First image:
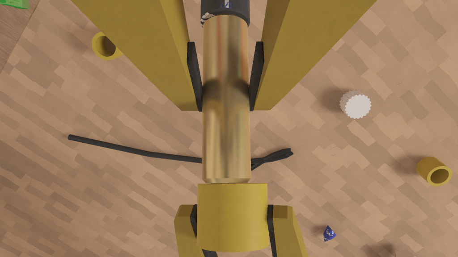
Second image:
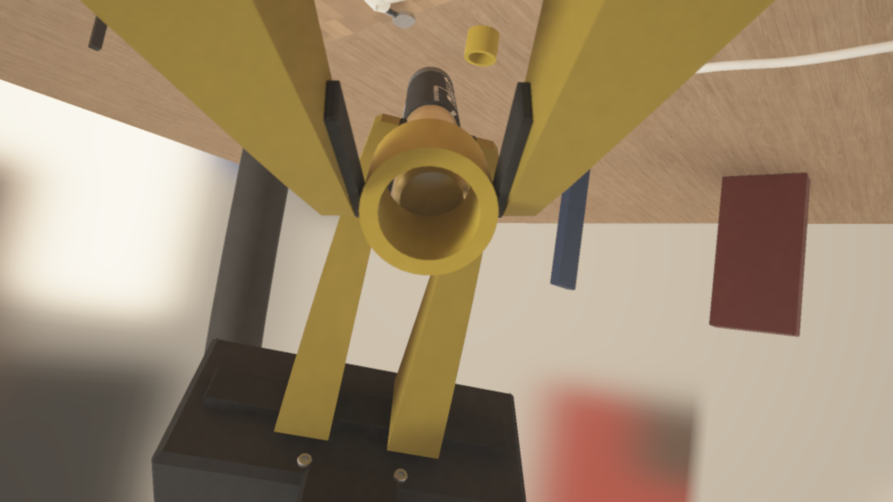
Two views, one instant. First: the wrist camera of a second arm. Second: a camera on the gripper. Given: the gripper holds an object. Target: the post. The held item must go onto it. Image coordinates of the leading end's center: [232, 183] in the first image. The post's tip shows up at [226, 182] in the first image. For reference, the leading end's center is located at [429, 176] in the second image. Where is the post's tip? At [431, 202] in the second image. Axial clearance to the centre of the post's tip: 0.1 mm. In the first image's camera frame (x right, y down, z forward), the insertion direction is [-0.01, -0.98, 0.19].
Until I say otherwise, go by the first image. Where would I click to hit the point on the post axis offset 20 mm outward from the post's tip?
[226, 243]
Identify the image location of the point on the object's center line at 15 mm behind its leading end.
[232, 226]
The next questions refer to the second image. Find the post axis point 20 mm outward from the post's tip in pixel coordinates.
[432, 242]
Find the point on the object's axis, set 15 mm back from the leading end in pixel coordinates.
[429, 202]
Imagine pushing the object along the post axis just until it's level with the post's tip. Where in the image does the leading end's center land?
[429, 176]
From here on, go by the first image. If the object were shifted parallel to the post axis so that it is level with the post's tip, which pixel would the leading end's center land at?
[232, 182]
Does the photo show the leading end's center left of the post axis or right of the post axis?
right
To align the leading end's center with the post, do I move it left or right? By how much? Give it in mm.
2.1 mm left
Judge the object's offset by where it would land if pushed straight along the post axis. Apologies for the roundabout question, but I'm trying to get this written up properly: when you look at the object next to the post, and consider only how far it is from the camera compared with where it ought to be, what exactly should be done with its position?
Move it closer to the camera
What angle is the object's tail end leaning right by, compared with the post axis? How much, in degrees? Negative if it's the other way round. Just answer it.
0.0
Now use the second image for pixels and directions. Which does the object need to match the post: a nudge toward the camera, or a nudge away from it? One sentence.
It needs a nudge away from the camera.
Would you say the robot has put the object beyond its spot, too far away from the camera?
No
